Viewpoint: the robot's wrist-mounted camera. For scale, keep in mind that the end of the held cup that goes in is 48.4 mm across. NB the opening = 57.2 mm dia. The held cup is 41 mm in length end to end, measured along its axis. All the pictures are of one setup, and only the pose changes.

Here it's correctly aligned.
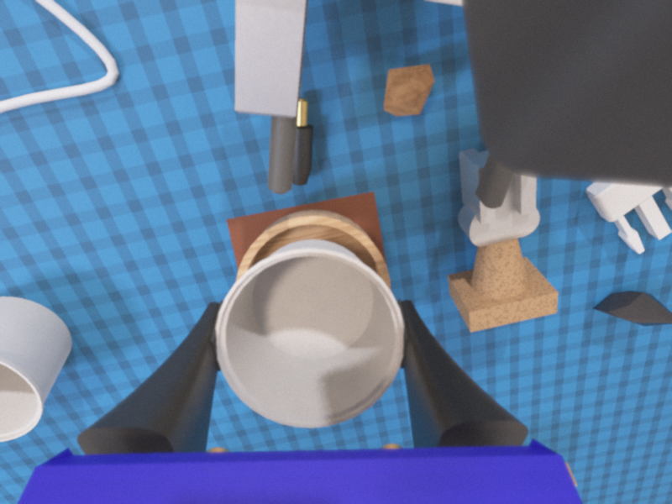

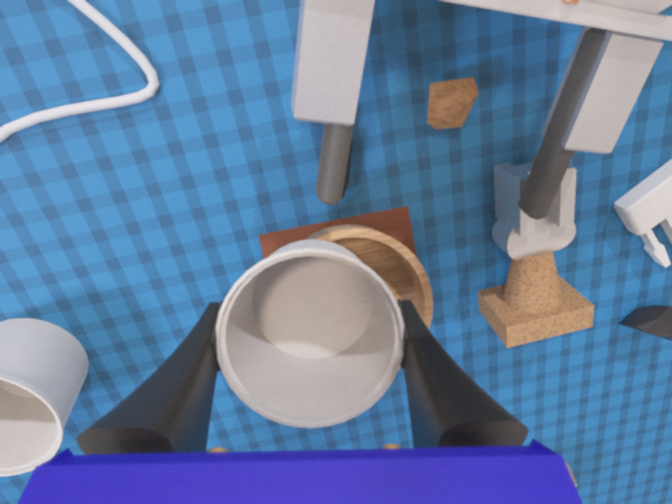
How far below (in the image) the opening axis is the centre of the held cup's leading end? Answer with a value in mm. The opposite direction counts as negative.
-4.2
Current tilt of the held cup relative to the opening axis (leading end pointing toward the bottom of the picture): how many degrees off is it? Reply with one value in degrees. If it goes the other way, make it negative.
-4
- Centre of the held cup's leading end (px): (313, 301)

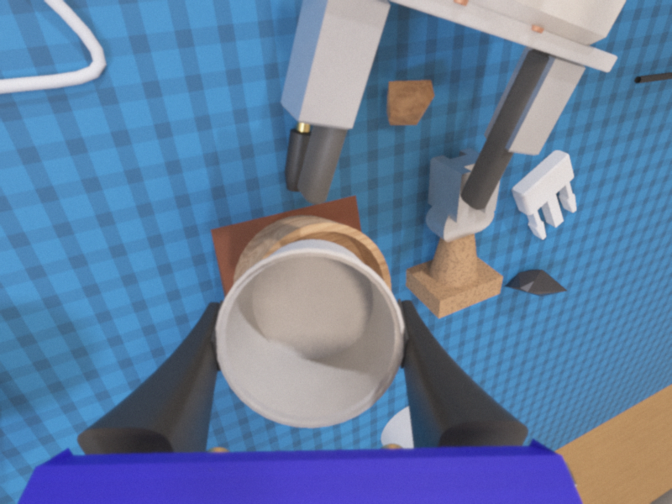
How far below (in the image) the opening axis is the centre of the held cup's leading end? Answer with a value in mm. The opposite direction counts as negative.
-3.1
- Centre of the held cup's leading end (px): (313, 301)

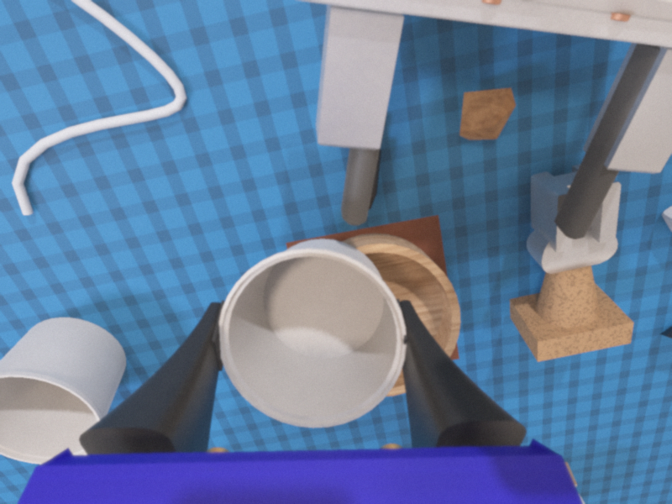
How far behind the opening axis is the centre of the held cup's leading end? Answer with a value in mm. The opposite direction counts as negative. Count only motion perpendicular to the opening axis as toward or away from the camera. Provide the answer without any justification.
-12.0
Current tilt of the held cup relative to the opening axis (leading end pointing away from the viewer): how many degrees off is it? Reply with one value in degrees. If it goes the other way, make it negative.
0
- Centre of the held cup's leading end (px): (323, 300)

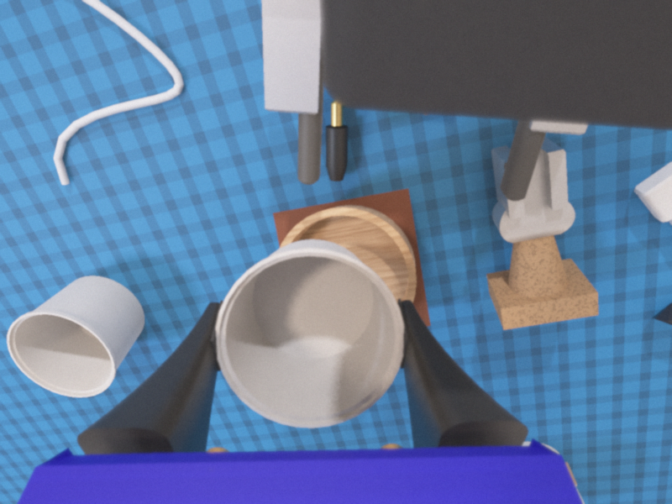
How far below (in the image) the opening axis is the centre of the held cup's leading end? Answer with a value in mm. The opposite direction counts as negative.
2.9
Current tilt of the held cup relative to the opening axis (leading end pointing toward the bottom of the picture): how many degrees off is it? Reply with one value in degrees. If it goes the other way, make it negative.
-2
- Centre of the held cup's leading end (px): (313, 301)

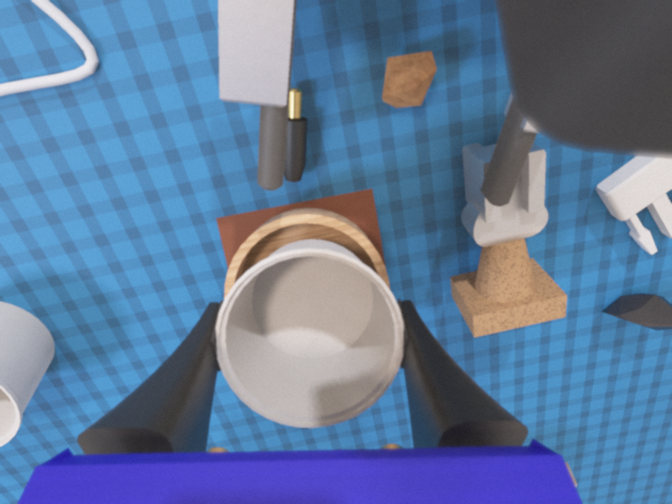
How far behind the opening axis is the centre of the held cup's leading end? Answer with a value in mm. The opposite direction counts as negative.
1.5
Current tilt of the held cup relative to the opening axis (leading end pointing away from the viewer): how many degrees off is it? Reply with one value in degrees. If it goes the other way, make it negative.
0
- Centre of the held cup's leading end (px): (312, 301)

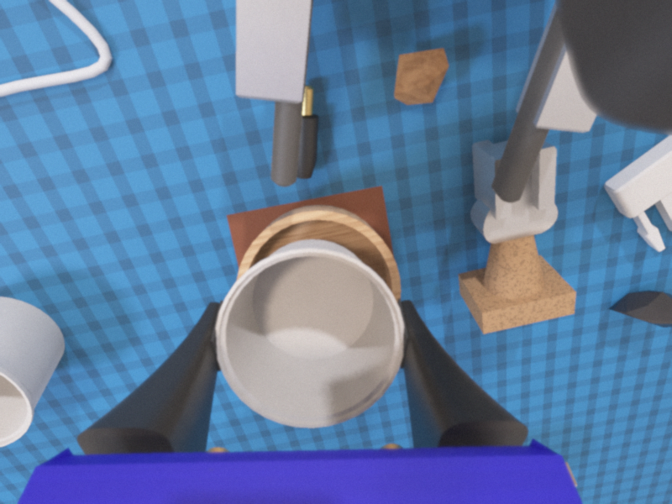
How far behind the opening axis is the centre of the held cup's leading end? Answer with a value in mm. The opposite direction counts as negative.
3.0
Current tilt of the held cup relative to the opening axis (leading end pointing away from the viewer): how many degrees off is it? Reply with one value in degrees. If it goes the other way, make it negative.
0
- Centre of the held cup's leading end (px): (313, 301)

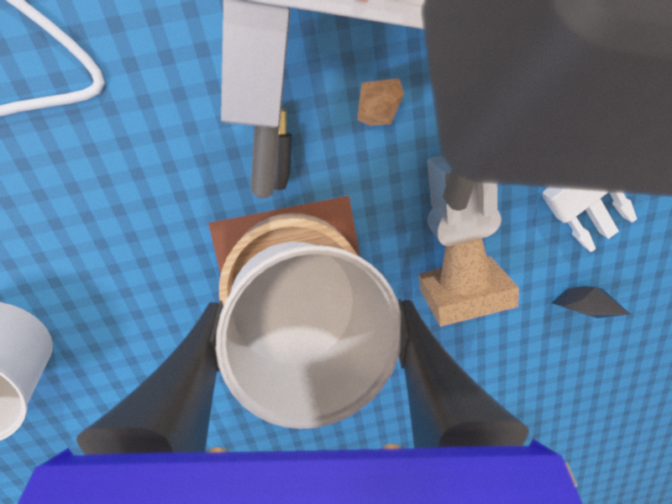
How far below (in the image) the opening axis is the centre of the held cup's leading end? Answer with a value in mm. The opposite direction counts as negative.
-1.1
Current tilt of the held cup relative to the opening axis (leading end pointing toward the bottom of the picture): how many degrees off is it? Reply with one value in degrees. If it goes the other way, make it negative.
1
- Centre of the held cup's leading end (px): (293, 304)
